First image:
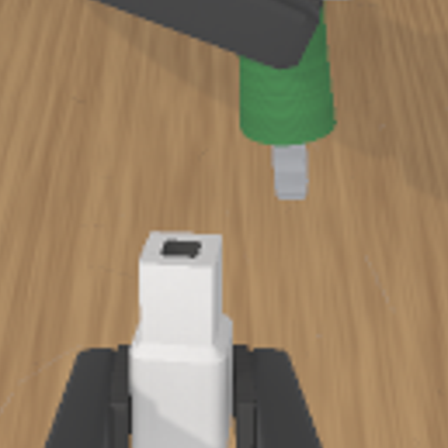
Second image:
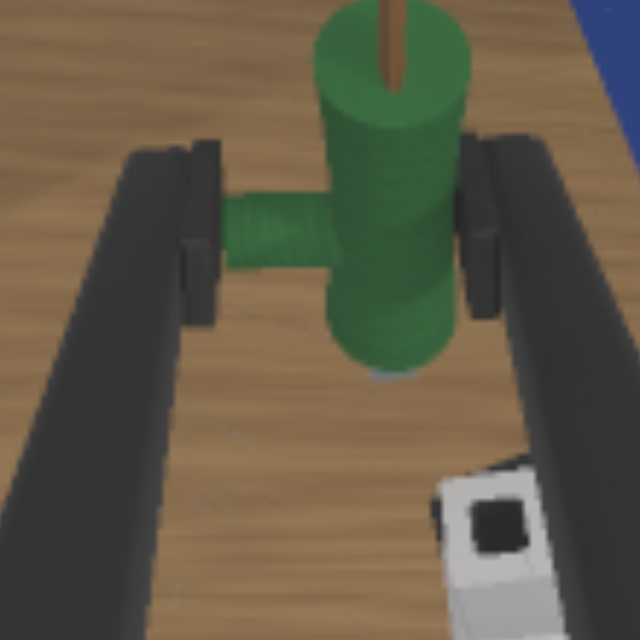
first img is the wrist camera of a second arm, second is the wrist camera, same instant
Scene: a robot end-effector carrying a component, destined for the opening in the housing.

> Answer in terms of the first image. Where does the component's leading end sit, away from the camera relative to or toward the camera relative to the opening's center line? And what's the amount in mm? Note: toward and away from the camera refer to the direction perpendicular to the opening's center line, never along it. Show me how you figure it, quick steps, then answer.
The first image: tip at (292,193), opening at (181,248)
The second image: tip at (391,363), opening at (498,526)
Let g be the gap along the axis, d the offset away from the first image's camera, and s the offset to the right in the first image
s ≈ 14.6 mm
In the first image it looks 7.3 mm out along the axis: 0.9 g + 0.43 d - 0.03 s = 7.3
In the second image it looks -6.1 mm across the axis (right is positive): -1.0 d + 0.02 s = -6.1
Solving: g = 5.5 mm, d = 6.4 mm
Answer: away, 6.4 mm

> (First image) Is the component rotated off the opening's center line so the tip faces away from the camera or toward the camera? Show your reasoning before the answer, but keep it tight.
If it were straight, the component would be seen about 68° from end-on
It's seen about 59° from end-on
Its rear end leans 68 - 59 = 9° toward the camera, so its tip points away from the camera
Answer: away
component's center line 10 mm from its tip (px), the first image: (287,126)
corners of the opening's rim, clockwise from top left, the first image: (166,240), (201,242), (197,257), (160,255)
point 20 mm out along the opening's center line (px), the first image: (179,102)
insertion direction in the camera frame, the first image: [0.01, 0.95, 0.31]
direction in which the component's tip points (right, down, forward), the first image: [0.11, 0.89, 0.44]
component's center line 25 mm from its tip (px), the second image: (391,218)
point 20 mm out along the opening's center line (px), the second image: (469,408)
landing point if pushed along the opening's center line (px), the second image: (400,393)
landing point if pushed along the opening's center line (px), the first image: (291,230)
